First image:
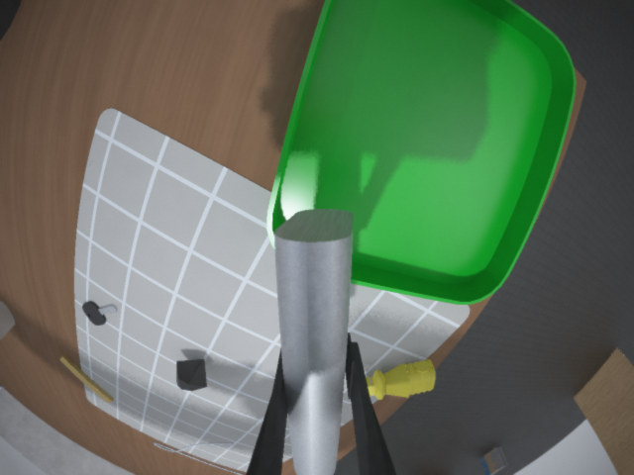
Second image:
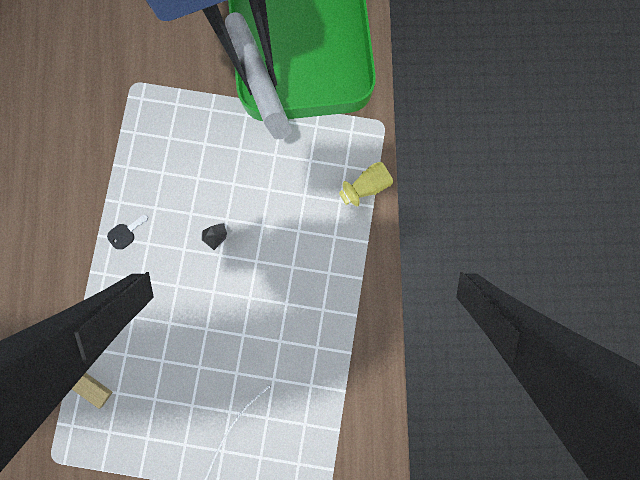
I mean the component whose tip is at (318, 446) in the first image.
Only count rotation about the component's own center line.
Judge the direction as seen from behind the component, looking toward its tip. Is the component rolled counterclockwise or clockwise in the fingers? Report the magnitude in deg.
8° clockwise
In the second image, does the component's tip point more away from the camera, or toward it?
Toward
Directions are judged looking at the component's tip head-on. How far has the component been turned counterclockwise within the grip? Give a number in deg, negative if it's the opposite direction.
8
